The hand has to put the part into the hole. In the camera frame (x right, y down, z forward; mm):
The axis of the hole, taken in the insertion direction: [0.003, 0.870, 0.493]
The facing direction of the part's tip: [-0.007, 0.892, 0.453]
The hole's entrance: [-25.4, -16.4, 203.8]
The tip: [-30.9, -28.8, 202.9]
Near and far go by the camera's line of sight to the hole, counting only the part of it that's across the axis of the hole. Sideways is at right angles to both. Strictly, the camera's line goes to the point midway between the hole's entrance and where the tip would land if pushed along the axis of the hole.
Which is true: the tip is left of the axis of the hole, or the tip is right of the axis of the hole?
Left

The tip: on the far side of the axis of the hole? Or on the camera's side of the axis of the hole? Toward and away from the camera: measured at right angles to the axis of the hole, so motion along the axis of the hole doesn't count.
Far side

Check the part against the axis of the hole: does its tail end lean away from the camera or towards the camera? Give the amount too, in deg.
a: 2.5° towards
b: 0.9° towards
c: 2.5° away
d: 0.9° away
c

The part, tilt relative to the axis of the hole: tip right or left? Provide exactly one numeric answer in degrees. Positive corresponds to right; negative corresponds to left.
-0.9
